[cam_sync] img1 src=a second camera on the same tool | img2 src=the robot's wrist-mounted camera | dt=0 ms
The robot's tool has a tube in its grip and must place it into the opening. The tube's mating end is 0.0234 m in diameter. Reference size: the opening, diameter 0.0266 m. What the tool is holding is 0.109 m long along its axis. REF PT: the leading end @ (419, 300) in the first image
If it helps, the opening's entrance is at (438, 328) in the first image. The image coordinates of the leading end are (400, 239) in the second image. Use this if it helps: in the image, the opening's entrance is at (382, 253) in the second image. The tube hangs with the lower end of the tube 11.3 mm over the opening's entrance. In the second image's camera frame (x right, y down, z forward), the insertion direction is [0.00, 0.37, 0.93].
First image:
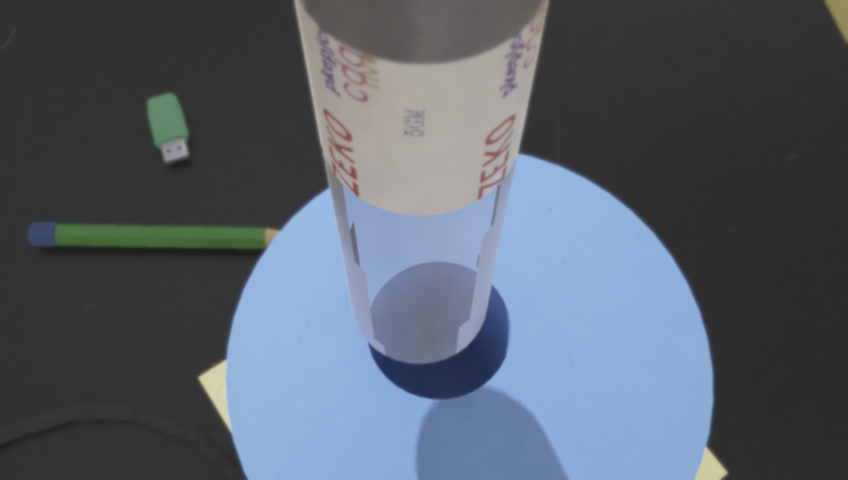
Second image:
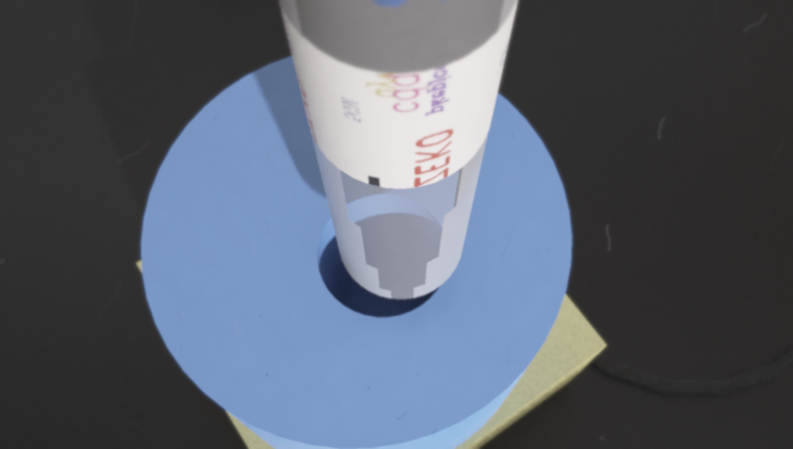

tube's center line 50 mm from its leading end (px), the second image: (399, 116)
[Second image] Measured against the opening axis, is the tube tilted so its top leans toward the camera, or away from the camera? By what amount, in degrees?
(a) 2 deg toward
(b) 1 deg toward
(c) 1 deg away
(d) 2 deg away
a
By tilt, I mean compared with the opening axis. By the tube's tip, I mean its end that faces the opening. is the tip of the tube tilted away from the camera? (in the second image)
yes
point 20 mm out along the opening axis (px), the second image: (380, 215)
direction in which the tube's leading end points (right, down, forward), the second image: [0.01, 0.34, 0.94]
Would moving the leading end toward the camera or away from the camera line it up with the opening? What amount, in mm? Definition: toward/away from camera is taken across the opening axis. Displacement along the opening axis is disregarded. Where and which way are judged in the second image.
away, 1 mm
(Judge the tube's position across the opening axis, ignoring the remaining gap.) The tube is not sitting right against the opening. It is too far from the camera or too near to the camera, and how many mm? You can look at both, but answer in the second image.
Too near to the camera, by 1 mm.
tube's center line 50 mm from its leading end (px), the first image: (420, 144)
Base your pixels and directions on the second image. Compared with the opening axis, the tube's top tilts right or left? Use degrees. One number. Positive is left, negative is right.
0
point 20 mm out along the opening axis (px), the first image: (441, 289)
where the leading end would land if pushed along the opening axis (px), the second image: (400, 259)
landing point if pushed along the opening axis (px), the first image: (419, 321)
